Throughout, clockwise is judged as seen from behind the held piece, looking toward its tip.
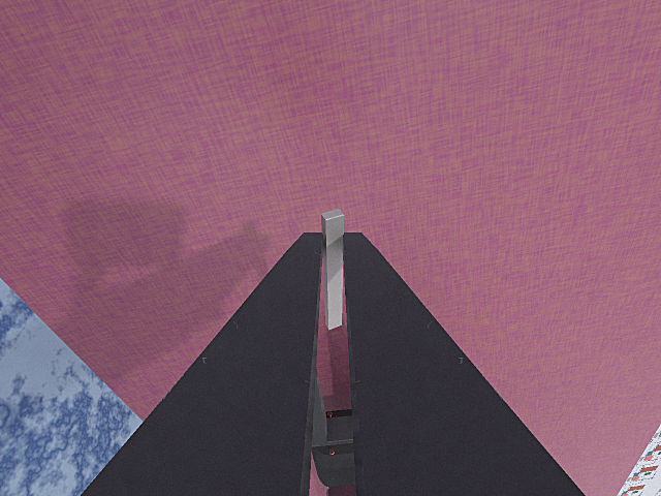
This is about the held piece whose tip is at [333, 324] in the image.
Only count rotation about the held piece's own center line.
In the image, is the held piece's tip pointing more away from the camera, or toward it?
away

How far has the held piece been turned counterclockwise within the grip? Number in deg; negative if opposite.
24
